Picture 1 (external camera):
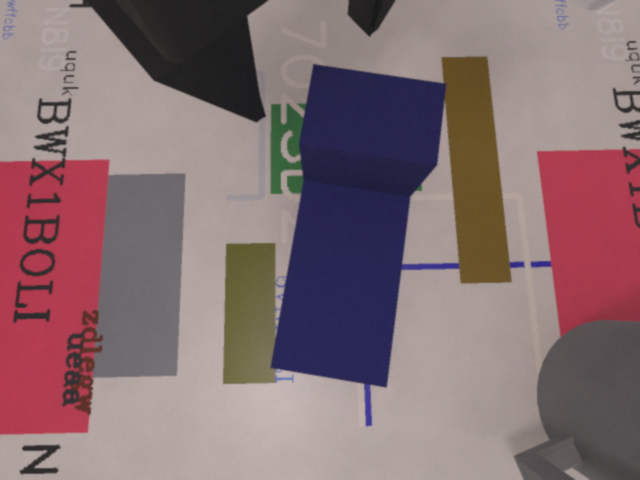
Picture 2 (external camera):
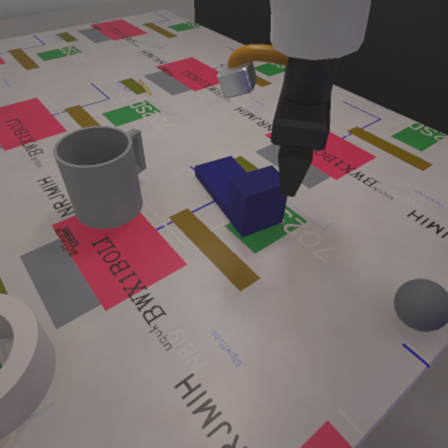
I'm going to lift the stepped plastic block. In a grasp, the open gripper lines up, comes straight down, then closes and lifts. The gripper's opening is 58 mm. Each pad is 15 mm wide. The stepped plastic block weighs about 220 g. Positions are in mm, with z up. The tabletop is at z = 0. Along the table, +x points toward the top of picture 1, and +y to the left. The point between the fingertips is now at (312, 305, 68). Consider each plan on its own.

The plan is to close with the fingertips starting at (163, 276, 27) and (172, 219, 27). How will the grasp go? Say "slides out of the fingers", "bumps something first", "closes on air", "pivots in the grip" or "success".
closes on air

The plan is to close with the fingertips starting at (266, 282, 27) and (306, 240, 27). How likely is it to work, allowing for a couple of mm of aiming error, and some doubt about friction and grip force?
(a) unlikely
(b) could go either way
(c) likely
b

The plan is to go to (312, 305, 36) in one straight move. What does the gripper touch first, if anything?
Nothing
